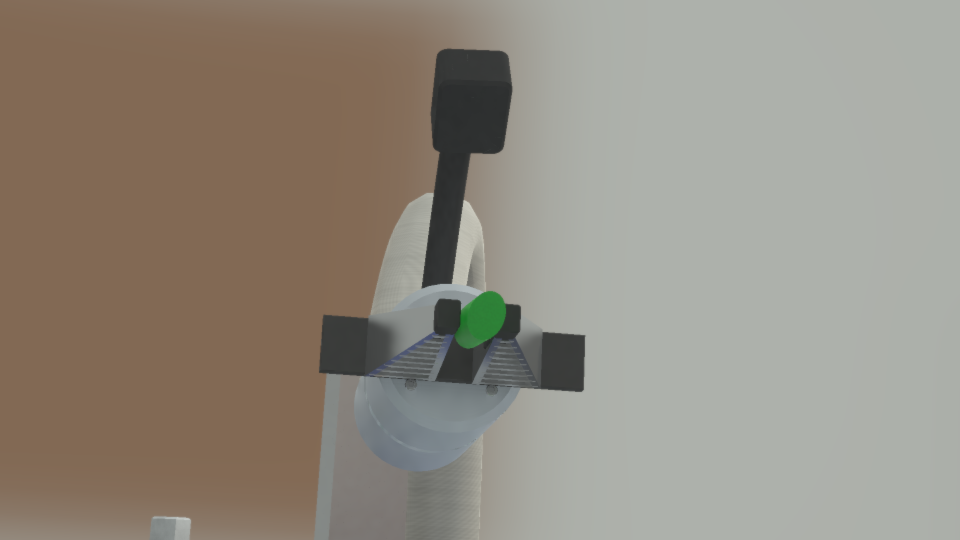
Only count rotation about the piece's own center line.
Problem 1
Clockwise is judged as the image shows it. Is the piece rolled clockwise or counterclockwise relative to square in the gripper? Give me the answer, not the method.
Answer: Clockwise
